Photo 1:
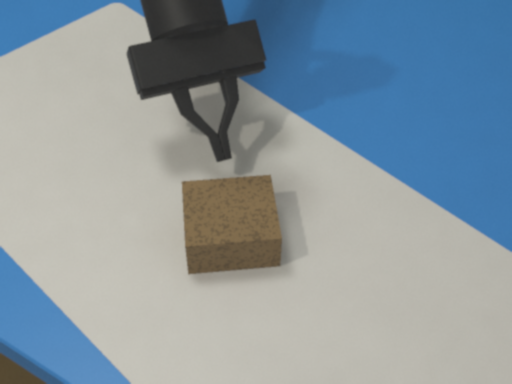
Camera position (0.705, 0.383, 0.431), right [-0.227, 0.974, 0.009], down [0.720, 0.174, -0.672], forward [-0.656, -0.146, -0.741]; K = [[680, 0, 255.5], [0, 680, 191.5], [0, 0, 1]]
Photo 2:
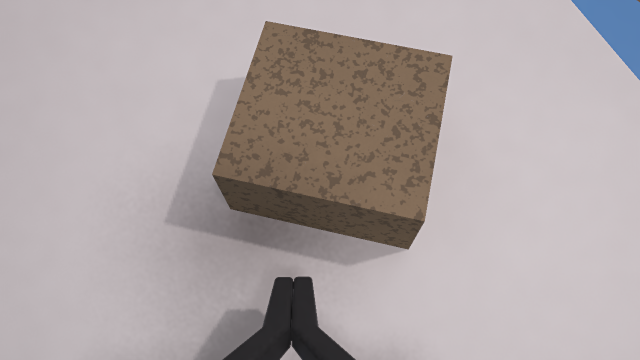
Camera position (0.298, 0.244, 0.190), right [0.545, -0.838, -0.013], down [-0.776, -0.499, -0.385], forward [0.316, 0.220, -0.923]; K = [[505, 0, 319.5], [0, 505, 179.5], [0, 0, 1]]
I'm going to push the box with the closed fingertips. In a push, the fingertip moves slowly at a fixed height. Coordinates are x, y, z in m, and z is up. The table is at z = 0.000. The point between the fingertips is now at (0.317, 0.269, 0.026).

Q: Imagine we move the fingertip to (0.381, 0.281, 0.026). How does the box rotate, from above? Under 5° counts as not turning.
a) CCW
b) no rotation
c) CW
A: a
